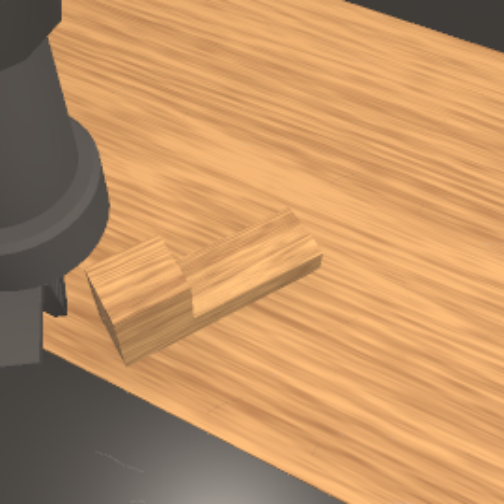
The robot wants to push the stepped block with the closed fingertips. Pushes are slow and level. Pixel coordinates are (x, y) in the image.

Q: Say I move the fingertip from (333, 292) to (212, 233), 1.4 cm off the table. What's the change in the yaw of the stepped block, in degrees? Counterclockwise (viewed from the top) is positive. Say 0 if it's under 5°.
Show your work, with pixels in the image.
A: In the image, it goes mostly left.
The center of mass is at (185, 287).
The push's line passes above the center of mass.
Pushing left, above the center of mass, turns it counterclockwise.
Answer: 42
